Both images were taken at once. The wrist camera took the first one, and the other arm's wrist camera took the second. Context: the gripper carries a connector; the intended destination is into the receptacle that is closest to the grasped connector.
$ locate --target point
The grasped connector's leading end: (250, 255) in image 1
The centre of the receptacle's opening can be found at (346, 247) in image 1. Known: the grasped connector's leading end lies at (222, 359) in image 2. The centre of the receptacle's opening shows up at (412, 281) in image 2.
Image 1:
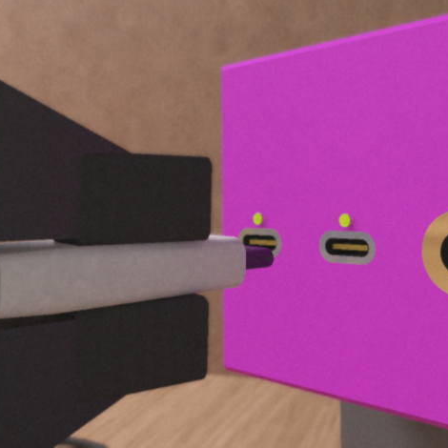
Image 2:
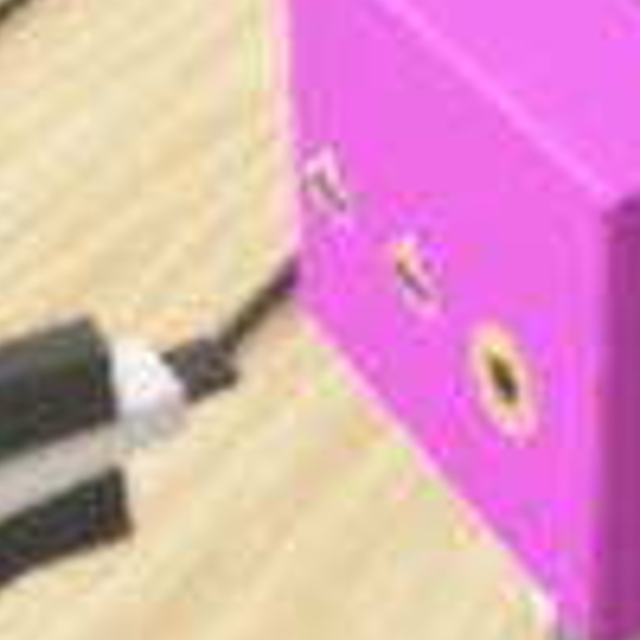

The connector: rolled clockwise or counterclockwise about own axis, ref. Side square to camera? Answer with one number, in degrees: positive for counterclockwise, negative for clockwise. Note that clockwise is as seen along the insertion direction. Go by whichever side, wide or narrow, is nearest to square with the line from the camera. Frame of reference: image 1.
-10
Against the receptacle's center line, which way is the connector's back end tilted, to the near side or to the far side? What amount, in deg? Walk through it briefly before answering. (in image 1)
Tip at (250, 255)
30 mm back along its center line: (60, 273)
If it were straight, that would be at (44, 270)
The difference has a component of 14.2 px to the near side
At about 4.66 px/mm, that's 14.2 / 4.66 = 3.0 mm
Its back end leans asin(3.0 / 30) = 6° that way, so its tip points to the far side
So: Near side, 6 degrees
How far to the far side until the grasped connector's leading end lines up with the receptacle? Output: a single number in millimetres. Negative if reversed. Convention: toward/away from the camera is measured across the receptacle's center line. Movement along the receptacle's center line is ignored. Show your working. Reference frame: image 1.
Image 1: tip at (250, 255), receptacle at (346, 247)
Image 2: tip at (222, 359), receptacle at (412, 281)
Let g be the gap along the axis, d the offset away from image 1's camera, and s the offset downward in image 1
s ≈ 0.2 mm
In image 1 it looks 12.6 mm out along the axis: 0.62 g + 0.79 d = 12.6
In image 2 it looks 20.5 mm out along the axis: 0.93 g + 0.31 d + 0.21 s = 20.5
Solving: g = 22.6 mm, d = -1.8 mm
So: 1.8
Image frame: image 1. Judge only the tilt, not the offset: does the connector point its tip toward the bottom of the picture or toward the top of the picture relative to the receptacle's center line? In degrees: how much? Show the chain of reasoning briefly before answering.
Tip at (250, 255)
30 mm back along its center line: (60, 273)
If it were straight, that would be at (44, 270)
The difference has a component of 4.3 px toward the bottom of the picture
At about 9.78 px/mm, that's 4.3 / 9.78 = 0.4 mm
Its back end leans asin(0.4 / 30) = 1° that way, so its tip points toward the top of the picture
So: Up, 1 degree
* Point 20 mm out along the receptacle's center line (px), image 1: (254, 253)
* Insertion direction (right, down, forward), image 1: [0.76, 0.02, 0.65]
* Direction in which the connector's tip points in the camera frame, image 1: [0.69, 0.02, 0.72]
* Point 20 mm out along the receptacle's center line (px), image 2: (238, 341)
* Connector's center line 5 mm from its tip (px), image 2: (178, 377)
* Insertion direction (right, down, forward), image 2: [0.82, -0.28, 0.49]
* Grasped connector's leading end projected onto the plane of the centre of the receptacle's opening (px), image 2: (420, 290)
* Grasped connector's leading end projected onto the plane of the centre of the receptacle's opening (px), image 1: (356, 247)
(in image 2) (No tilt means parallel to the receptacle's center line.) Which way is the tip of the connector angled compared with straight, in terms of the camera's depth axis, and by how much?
Away from the camera, 4°
